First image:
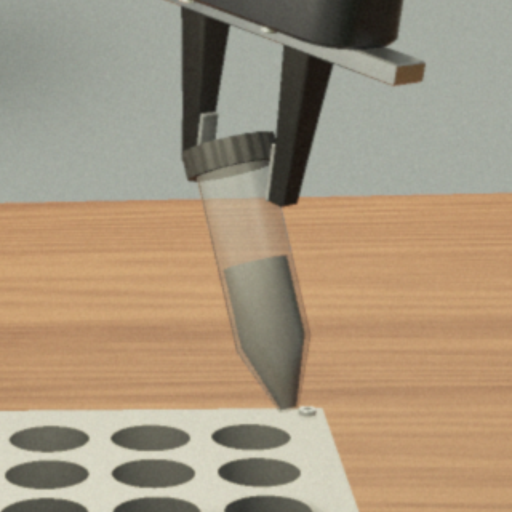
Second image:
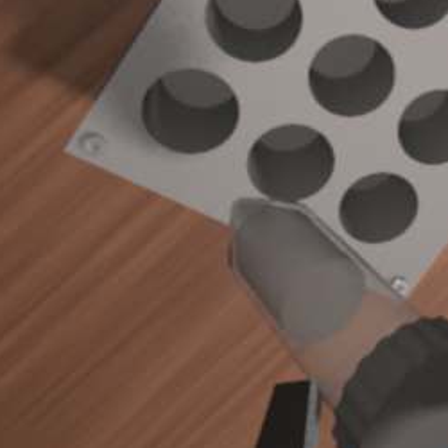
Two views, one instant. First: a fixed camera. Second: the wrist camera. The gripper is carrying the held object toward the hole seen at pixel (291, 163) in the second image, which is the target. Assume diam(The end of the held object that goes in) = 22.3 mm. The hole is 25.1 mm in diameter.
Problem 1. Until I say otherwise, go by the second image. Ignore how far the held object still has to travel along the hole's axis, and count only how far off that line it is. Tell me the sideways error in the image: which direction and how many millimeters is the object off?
Left, 13.4 mm
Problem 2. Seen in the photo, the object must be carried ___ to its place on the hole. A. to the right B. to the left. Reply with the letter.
A
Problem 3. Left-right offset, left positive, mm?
13.4 mm
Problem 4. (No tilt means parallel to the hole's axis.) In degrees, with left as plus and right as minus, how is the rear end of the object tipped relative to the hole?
-23.2°
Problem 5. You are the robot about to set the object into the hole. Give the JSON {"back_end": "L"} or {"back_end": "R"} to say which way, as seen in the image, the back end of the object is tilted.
{"back_end": "R"}
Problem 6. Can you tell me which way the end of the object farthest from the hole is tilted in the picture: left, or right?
Right
